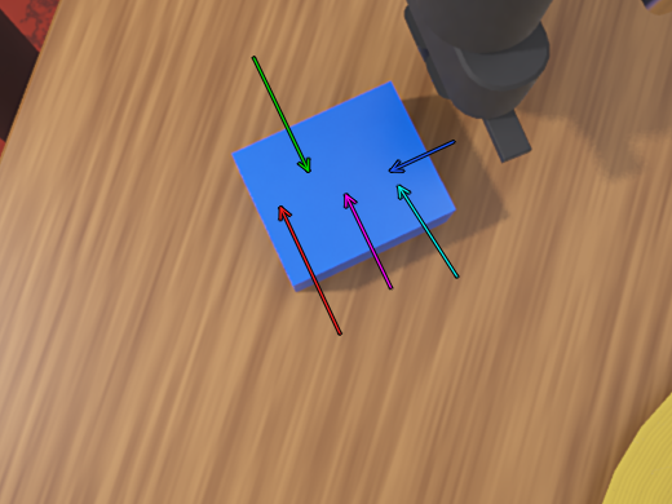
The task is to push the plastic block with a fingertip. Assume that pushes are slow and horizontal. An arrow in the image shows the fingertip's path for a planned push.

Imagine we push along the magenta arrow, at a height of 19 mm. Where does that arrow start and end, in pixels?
From (390, 287) to (346, 195)

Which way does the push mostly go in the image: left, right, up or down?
up

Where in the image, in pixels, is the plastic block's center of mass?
(342, 189)

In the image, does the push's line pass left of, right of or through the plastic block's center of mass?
Through it

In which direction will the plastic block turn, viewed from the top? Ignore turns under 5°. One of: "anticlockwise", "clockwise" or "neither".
neither
